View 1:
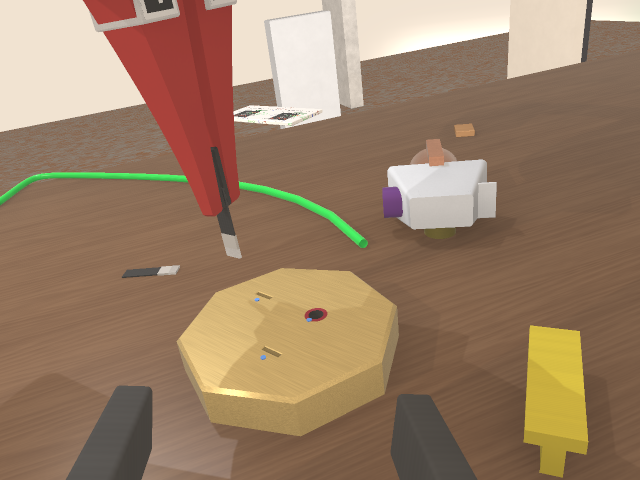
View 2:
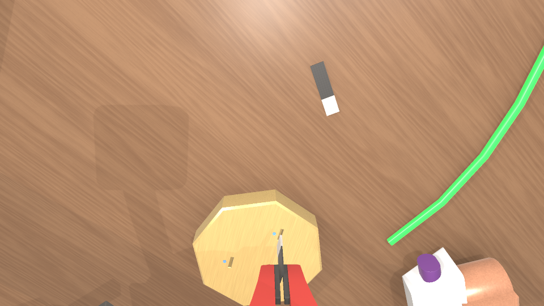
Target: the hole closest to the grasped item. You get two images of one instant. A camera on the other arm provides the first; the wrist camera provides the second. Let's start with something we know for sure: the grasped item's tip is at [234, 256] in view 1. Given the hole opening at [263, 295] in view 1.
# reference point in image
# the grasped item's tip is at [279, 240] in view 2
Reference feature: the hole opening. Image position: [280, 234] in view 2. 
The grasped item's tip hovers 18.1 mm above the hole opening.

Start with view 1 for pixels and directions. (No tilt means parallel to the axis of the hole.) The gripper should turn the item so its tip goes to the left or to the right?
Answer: So the tip goes to the left.
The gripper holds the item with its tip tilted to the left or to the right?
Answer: The tip is tilted to the right.
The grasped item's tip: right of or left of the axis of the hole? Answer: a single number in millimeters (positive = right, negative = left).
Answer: -8
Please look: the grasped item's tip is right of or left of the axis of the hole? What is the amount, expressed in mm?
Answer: left, 8 mm
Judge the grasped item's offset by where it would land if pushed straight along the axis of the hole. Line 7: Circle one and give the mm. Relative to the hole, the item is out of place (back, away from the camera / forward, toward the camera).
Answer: Back, away from the camera, 4 mm
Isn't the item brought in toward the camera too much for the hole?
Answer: No
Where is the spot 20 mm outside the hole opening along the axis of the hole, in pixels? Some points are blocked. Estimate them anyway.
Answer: [255, 252]
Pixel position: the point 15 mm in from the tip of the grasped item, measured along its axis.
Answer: [225, 222]
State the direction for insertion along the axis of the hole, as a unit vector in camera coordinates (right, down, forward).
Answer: [0.13, 0.88, 0.45]
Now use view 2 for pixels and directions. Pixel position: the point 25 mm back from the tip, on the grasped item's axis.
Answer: [281, 270]
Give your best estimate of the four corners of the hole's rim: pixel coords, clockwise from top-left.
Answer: [280, 229], [283, 229], [280, 240], [277, 239]
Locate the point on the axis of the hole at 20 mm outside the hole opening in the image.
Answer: [282, 256]
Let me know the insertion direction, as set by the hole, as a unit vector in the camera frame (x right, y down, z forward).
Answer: [-0.02, -0.40, 0.92]
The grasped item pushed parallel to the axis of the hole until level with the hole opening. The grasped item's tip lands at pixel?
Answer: [278, 221]
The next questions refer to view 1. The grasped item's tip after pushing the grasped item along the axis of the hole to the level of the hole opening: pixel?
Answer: [242, 294]
